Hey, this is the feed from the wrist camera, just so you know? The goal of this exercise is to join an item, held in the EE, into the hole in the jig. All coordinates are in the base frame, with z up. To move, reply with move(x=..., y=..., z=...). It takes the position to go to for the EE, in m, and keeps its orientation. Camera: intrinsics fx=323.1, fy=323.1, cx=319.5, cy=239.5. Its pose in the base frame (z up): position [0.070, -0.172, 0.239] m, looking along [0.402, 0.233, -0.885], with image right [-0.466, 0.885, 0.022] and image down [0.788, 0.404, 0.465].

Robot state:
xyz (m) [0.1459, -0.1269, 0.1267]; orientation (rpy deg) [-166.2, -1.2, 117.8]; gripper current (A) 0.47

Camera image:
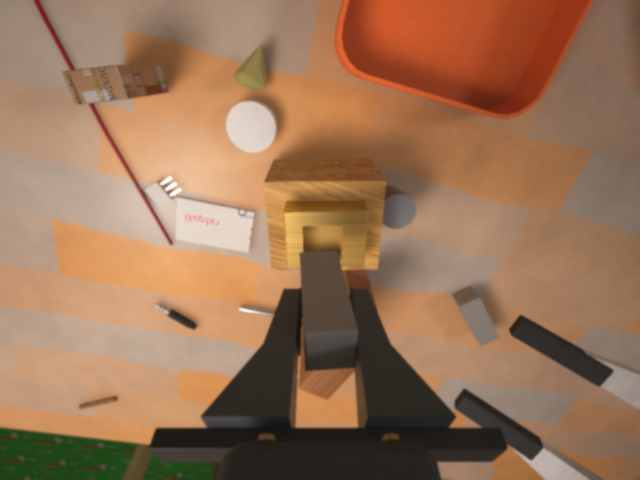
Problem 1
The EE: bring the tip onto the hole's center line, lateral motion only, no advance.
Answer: move(x=0.1464, y=-0.1233, z=0.1267)
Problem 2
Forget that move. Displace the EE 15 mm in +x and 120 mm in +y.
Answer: move(x=0.1609, y=-0.0069, z=0.1267)
